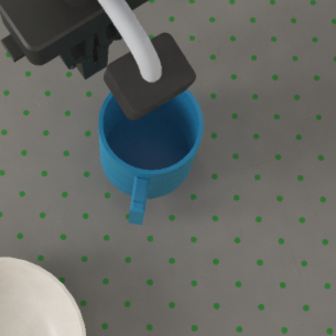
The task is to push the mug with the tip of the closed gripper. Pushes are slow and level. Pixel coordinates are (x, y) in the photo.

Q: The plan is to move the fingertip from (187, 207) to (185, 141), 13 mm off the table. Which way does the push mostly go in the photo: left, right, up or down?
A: up

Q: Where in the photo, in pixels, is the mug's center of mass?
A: (147, 148)

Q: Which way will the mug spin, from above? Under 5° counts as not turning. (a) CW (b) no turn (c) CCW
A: c
